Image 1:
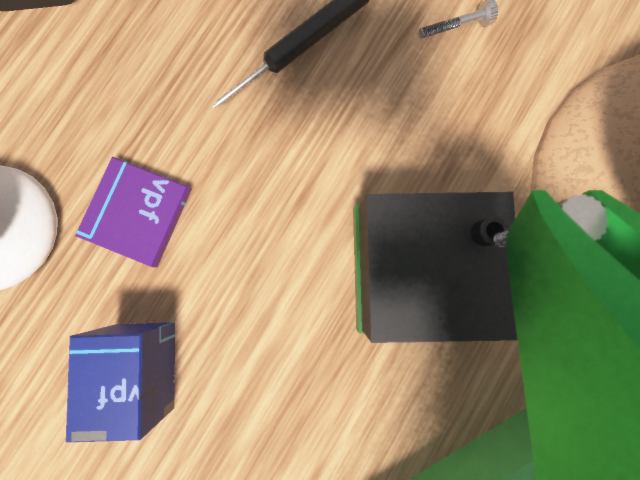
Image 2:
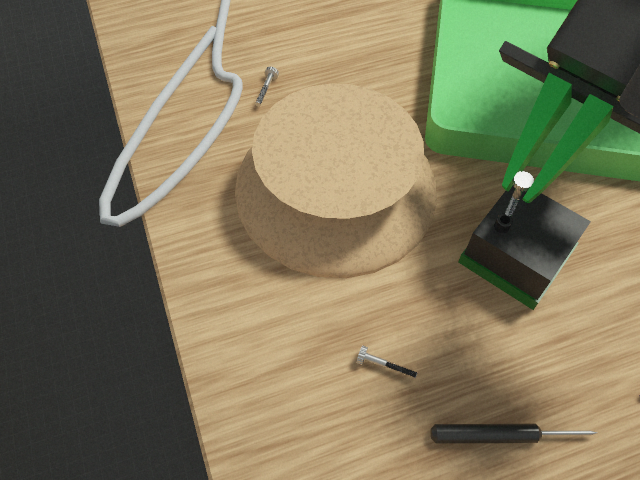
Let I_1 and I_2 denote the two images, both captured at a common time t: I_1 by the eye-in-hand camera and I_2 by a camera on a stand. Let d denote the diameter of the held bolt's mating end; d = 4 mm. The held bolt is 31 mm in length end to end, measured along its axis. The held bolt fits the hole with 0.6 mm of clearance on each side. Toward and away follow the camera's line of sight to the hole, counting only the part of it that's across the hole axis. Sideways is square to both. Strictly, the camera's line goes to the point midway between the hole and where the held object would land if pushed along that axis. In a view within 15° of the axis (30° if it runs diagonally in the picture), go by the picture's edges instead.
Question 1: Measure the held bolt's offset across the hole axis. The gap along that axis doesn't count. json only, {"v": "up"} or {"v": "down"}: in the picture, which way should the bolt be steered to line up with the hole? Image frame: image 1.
{"v": "up"}
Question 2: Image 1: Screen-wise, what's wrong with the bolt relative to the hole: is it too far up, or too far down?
It's too far down on the screen.
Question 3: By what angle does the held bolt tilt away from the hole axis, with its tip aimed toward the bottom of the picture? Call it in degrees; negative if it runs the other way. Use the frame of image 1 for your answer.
3
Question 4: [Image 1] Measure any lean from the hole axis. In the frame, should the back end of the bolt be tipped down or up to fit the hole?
down
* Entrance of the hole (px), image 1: [494, 230]
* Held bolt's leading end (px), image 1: [500, 240]
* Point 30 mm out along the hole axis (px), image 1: [569, 212]
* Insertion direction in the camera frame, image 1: [0.00, 0.09, 1.00]
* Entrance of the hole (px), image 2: [505, 219]
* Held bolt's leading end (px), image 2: [508, 213]
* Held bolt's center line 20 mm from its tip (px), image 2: [518, 192]
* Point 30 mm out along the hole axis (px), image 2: [521, 185]
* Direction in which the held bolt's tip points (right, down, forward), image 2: [0.02, 0.49, 0.87]
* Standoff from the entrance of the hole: 2.1 mm
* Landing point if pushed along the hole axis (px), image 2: [507, 215]
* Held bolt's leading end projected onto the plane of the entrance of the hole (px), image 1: [496, 241]
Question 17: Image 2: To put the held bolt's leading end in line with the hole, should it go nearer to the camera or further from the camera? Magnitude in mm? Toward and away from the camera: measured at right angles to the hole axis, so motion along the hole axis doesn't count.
3.1 mm nearer
